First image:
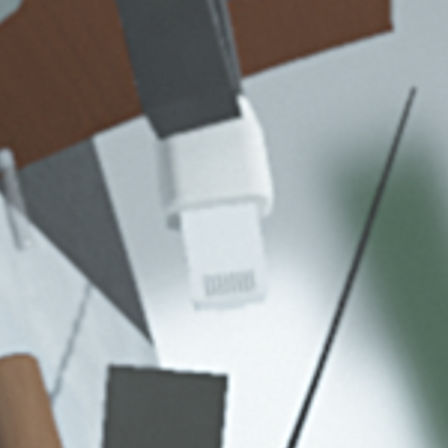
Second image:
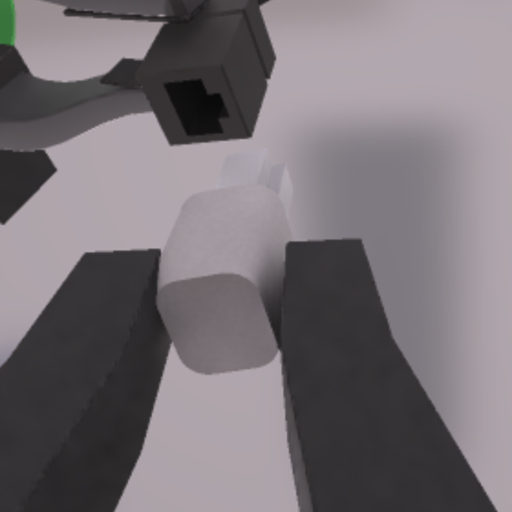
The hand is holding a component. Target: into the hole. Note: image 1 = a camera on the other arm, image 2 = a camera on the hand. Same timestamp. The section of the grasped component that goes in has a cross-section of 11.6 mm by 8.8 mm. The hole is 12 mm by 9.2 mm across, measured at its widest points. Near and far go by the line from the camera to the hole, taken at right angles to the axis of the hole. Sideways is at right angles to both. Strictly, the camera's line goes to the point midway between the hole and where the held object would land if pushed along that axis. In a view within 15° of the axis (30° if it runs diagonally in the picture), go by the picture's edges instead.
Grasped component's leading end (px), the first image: [231, 302]
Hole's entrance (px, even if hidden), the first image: [172, 369]
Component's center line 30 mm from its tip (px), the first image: [204, 131]
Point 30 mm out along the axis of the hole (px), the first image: [189, 163]
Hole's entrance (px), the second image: [194, 108]
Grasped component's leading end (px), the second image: [256, 181]
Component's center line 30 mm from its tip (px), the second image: [222, 309]
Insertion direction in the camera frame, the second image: [0.10, -0.63, 0.77]
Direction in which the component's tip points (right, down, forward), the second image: [0.03, -0.43, 0.90]
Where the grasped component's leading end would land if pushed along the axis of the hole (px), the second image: [270, 134]
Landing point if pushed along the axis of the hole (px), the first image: [225, 376]
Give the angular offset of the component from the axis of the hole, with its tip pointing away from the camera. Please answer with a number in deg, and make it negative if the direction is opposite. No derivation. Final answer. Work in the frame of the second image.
14.3
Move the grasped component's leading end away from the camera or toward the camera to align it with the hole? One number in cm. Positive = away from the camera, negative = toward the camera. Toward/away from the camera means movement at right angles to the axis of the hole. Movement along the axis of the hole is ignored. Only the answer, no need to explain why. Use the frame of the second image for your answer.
-0.01
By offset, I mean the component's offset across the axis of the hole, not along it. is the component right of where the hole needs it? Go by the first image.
yes
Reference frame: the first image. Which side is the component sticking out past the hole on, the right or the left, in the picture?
right
